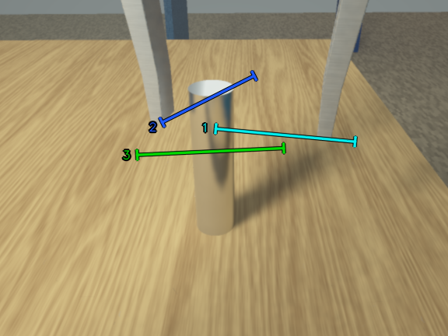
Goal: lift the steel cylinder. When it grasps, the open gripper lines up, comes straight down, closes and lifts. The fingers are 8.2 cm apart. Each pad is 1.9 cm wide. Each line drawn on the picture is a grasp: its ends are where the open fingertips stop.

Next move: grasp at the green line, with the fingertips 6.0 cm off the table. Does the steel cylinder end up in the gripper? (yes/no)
yes
